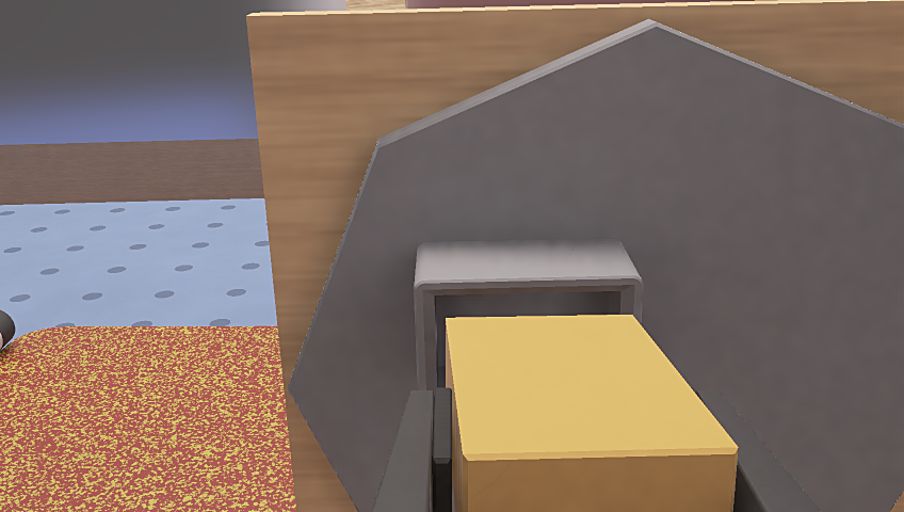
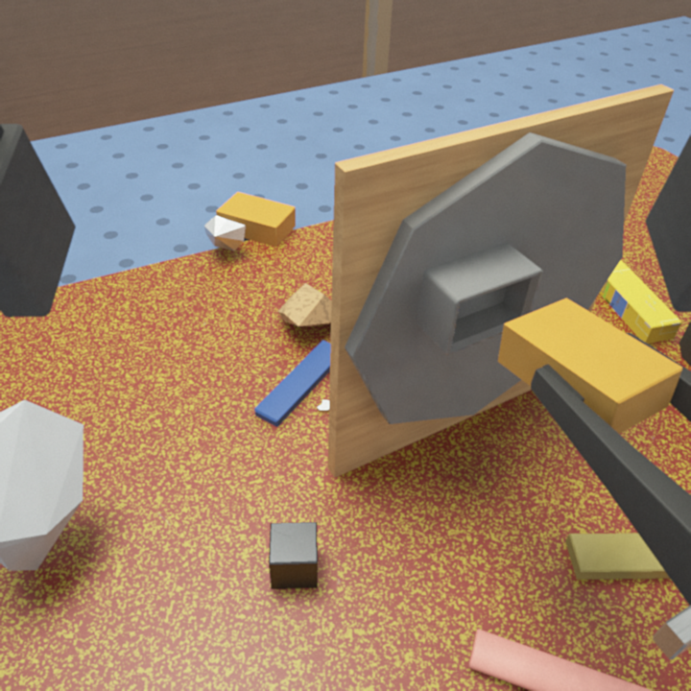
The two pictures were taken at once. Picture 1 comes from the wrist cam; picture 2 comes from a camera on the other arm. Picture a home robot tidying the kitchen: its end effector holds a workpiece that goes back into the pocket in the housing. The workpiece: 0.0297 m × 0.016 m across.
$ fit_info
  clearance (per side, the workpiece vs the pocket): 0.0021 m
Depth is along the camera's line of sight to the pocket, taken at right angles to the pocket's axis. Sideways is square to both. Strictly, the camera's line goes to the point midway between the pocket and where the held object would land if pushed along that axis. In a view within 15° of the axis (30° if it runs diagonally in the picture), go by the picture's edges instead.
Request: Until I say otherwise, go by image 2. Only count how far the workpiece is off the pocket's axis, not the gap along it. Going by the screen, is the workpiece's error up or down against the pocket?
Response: The error is up on the screen.
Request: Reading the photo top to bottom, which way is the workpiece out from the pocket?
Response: Toward the top
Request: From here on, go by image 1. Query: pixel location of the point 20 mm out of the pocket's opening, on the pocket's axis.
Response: [539, 404]
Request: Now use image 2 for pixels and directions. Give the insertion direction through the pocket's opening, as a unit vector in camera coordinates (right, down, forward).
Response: [-0.49, -0.61, 0.63]
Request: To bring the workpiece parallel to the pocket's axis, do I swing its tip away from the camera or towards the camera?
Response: towards
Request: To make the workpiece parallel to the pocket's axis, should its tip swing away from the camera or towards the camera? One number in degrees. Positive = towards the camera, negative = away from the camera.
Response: 3
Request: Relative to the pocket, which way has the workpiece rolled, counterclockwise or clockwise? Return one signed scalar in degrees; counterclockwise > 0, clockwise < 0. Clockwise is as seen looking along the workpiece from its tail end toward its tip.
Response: -1
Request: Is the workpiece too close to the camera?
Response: Yes.
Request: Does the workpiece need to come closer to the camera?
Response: No.
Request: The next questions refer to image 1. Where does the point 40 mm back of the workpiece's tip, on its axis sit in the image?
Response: [586, 485]
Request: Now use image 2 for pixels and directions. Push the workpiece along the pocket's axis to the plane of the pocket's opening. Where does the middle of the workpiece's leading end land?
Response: [498, 299]
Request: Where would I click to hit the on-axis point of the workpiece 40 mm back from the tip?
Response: [624, 391]
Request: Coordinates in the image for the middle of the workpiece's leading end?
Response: [531, 328]
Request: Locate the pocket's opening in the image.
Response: [495, 313]
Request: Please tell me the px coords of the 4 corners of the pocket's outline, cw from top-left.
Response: [463, 305], [535, 279], [523, 320], [455, 347]
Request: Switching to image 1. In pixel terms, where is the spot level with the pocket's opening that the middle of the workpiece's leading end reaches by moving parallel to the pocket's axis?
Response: [527, 315]
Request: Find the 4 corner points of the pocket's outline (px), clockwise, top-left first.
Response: [434, 299], [623, 295], [618, 394], [437, 398]
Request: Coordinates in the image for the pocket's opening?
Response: [528, 348]
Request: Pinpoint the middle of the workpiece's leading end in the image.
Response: [537, 362]
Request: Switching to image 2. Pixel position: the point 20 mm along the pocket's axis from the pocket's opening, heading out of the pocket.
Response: [530, 345]
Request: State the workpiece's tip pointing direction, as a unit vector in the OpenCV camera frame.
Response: [-0.53, -0.50, 0.68]
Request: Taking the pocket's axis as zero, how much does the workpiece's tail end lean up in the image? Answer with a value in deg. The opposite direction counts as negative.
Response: 6
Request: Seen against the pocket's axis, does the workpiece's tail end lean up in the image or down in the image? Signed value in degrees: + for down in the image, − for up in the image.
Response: -6
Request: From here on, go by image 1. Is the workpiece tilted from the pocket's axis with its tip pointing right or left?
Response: left
